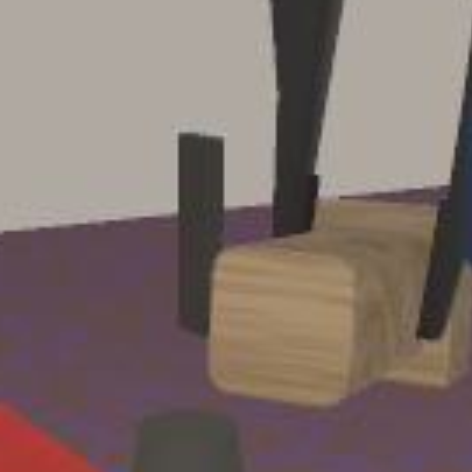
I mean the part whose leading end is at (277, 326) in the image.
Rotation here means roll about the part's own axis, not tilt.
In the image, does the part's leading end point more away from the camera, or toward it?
Toward
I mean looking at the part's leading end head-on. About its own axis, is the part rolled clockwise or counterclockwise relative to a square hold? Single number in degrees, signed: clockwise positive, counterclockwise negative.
-6
